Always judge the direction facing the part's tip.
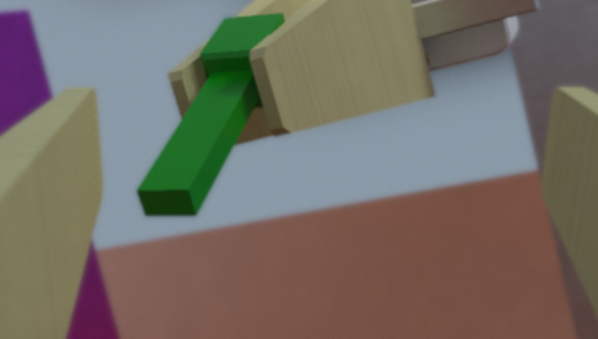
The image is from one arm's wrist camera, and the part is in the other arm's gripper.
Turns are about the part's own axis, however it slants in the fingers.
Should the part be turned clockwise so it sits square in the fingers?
no

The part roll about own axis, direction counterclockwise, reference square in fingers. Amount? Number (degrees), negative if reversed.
-10.5
